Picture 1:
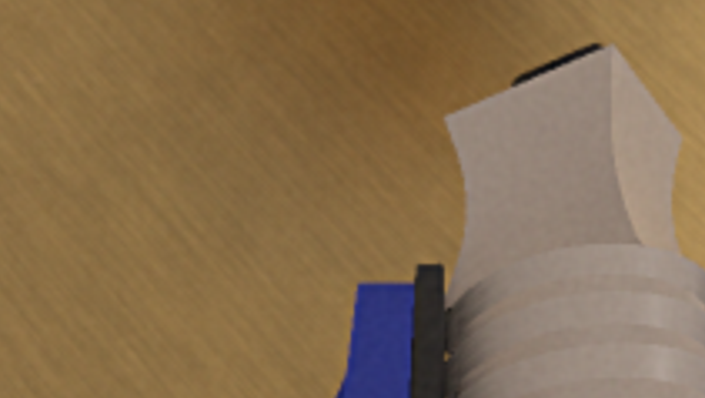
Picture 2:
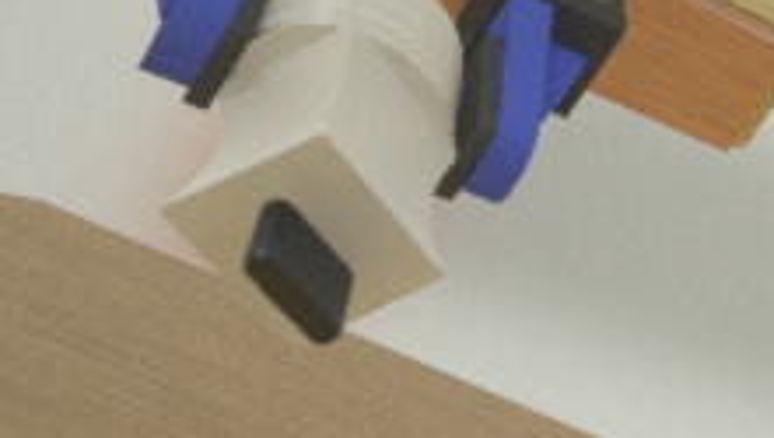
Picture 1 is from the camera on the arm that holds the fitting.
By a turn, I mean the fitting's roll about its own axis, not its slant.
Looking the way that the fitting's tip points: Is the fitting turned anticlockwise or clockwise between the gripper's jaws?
anticlockwise
